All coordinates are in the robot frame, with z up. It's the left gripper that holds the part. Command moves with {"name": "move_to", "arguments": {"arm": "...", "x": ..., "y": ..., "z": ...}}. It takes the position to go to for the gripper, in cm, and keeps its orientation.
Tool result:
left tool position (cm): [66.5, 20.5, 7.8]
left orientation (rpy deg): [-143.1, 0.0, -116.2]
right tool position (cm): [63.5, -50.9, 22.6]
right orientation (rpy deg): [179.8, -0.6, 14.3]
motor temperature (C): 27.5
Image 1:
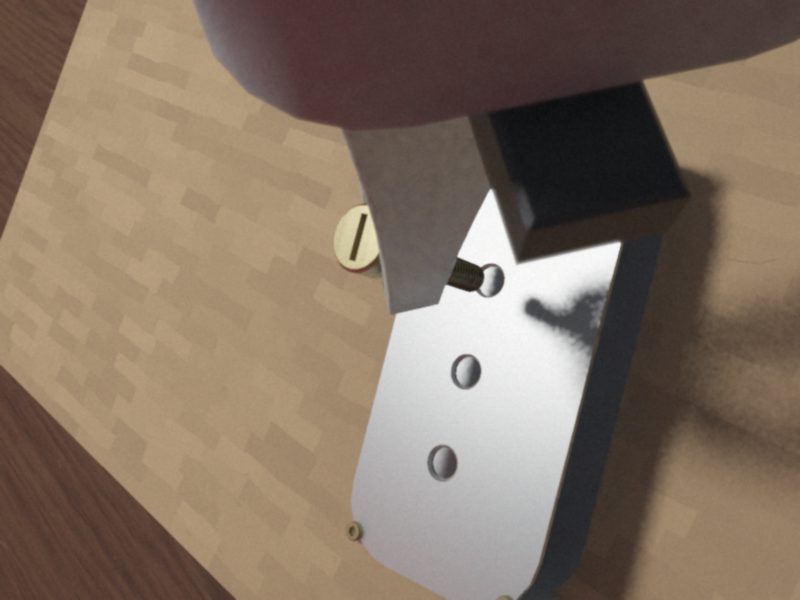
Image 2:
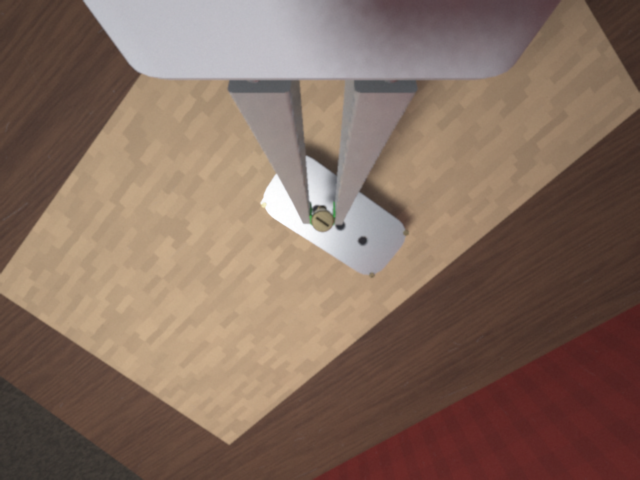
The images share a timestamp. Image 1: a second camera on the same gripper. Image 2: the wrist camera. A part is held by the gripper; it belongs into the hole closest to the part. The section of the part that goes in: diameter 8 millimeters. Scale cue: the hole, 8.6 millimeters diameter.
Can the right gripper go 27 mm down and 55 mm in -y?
{"name": "move_to", "arguments": {"arm": "right", "x": 63.5, "y": -56.4, "z": 19.9}}
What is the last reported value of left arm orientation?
[-143.1, 0.0, -116.2]
